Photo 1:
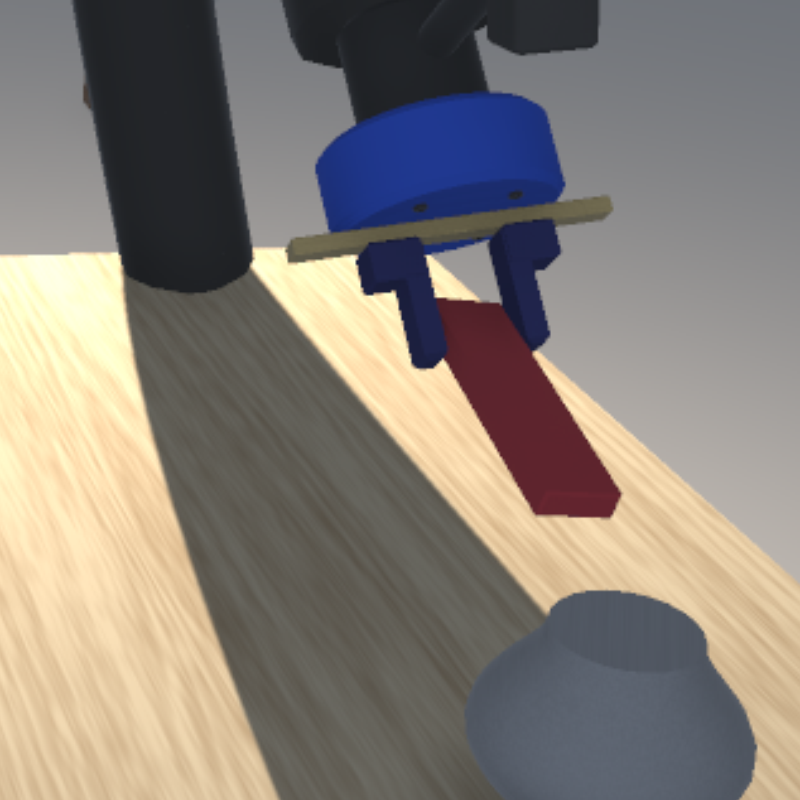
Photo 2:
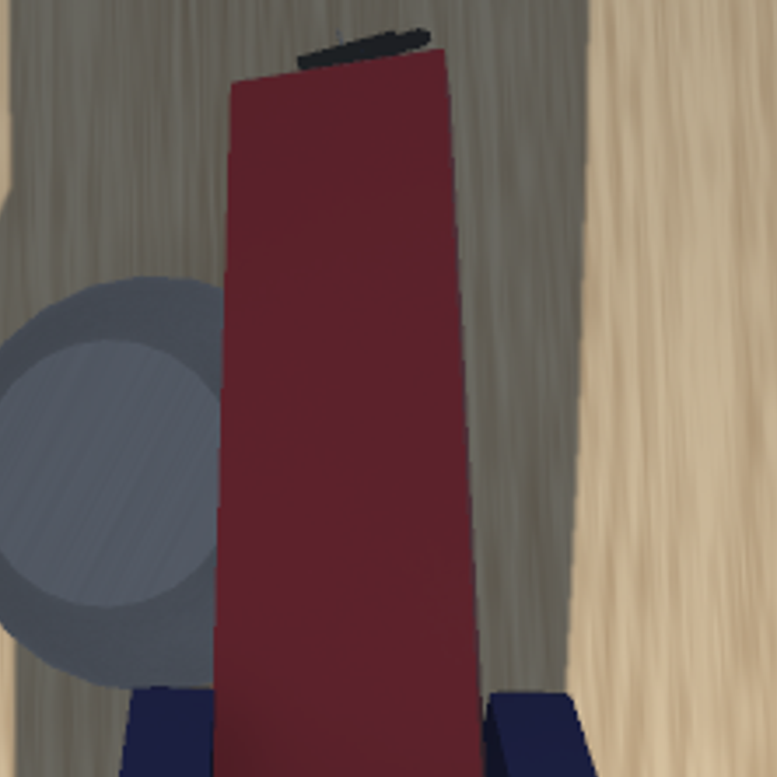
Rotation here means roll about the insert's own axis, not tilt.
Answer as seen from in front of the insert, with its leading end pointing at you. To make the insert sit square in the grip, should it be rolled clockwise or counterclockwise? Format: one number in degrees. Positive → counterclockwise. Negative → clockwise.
15
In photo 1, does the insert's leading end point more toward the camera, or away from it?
toward
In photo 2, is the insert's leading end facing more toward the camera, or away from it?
away
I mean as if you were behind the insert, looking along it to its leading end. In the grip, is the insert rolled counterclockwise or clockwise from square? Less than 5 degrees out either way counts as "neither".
counterclockwise
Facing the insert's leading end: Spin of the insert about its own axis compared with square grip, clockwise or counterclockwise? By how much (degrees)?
15 degrees clockwise
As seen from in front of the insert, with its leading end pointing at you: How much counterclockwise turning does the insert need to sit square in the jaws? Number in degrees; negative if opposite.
15
